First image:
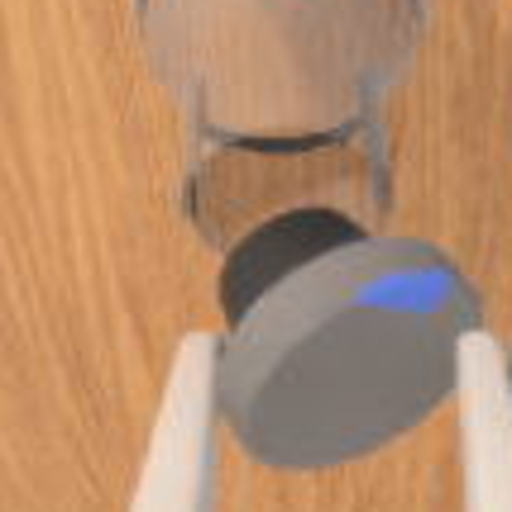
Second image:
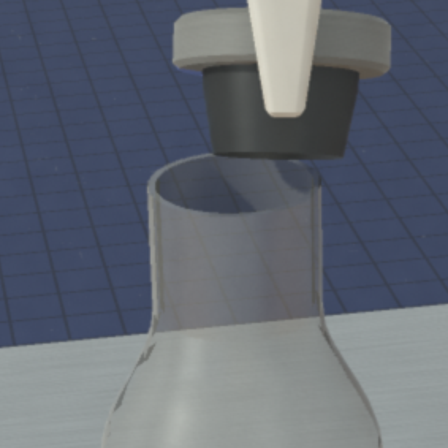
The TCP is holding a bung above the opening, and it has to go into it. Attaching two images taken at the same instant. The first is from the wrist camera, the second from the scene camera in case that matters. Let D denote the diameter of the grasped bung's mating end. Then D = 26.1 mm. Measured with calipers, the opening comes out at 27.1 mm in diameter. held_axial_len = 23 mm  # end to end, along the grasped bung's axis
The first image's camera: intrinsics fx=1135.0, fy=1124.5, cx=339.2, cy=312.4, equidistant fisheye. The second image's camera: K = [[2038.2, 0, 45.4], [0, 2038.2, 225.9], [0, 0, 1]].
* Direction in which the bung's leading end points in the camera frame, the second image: [-0.03, 1.00, -0.02]
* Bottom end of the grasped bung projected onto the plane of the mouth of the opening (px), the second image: (278, 182)
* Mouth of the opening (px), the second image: (234, 182)
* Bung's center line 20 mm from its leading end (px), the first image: (357, 366)
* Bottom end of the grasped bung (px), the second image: (278, 156)
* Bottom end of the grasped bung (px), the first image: (289, 267)

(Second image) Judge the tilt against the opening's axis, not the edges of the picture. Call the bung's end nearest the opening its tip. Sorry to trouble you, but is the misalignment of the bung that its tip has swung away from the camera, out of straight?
No

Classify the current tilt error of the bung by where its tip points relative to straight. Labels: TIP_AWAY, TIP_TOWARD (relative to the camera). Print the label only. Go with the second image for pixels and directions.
TIP_TOWARD
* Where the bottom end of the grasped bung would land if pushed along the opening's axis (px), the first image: (288, 243)

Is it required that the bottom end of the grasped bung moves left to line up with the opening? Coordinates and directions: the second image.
Yes

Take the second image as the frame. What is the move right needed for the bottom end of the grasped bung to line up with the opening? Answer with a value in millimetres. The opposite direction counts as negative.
-7.5
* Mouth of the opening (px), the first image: (286, 204)
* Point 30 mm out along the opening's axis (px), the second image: (229, 14)

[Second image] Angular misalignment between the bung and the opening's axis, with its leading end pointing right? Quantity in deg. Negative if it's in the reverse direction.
-3
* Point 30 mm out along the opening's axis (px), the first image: (293, 370)
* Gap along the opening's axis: 4.8 mm
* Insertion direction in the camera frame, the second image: [0.06, 0.92, 0.39]
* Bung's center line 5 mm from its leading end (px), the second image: (278, 126)

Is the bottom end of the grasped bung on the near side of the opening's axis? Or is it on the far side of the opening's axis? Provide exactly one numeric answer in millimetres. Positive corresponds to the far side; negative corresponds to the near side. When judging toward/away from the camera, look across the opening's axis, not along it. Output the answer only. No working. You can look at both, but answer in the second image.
-0.3

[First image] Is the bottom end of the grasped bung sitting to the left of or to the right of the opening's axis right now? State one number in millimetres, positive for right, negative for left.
0.0
